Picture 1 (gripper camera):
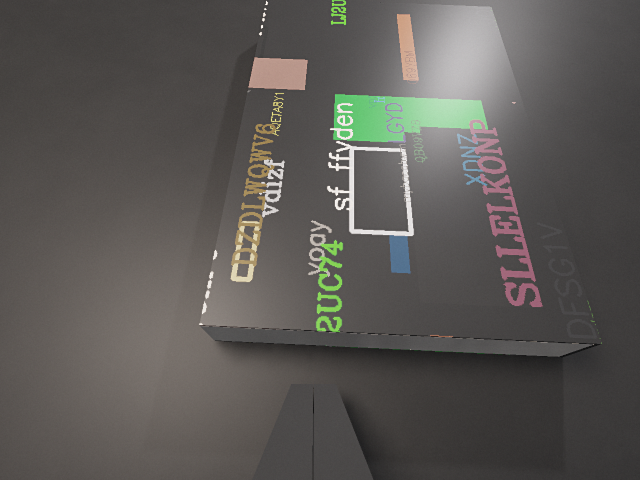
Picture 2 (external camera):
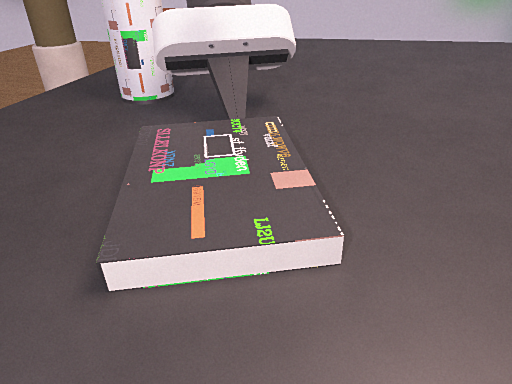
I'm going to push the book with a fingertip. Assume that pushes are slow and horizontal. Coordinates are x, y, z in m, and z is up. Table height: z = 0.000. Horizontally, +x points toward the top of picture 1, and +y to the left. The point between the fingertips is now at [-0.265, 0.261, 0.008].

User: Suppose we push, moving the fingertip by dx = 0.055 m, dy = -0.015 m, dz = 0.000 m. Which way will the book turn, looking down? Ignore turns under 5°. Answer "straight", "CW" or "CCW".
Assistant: straight
